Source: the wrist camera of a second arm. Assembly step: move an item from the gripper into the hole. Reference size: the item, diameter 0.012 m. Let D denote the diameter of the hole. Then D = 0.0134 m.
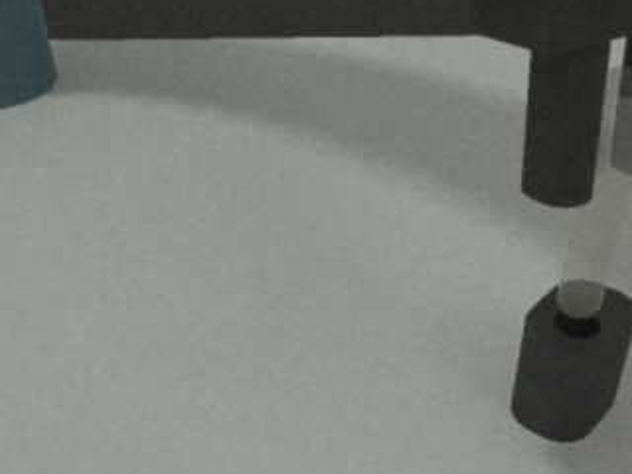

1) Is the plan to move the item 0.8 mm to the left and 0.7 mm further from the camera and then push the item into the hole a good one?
Not yet. That move goes the wrong way. Tilt the item's upper end 10° further from the camera, pivoting on its tip. Shift the item 0.8 mm to the right and 0.7 mm further from the camera. Then push it straight in.
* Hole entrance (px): [577, 323]
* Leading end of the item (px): [578, 303]
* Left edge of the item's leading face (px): [558, 300]
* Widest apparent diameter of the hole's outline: 48 px
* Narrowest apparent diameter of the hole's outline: 29 px
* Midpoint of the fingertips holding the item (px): [601, 180]
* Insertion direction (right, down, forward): [0.01, 0.76, 0.65]
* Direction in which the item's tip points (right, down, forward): [0.06, 0.64, 0.76]
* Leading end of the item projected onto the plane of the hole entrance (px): [573, 324]
